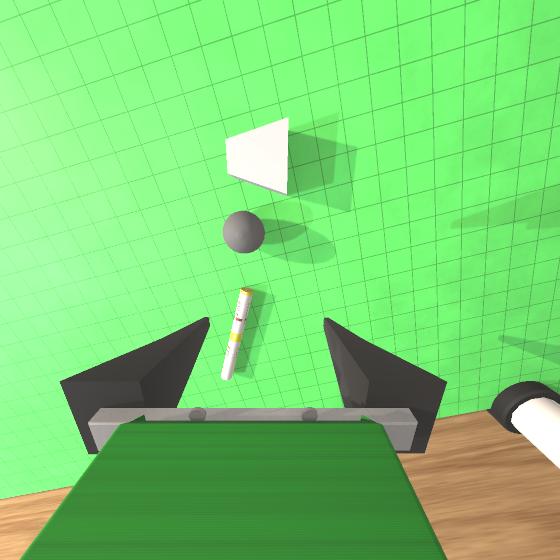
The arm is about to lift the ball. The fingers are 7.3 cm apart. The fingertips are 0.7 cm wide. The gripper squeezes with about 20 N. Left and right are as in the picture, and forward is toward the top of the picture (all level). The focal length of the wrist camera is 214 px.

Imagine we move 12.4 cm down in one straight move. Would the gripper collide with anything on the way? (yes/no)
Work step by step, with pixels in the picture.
Path of the gripper's tip: (266, 321) to (272, 269)
Height above the table: 14.0 cm to 1.6 cm
Nothing is in the way.
Answer: no
